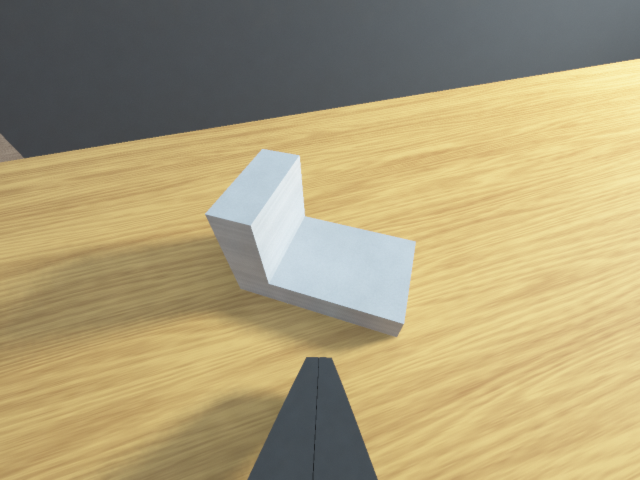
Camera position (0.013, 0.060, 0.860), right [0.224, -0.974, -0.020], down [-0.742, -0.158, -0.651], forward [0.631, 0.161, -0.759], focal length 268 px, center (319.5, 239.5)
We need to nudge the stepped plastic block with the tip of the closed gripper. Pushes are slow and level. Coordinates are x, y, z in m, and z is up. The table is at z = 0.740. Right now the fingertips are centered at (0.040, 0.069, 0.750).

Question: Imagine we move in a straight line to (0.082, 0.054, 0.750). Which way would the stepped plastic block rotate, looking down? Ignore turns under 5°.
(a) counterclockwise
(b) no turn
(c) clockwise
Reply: a

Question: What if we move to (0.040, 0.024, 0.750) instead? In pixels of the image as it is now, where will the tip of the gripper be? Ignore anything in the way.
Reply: (440, 401)

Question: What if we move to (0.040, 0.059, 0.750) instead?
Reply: (343, 378)

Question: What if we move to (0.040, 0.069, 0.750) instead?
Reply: (318, 372)
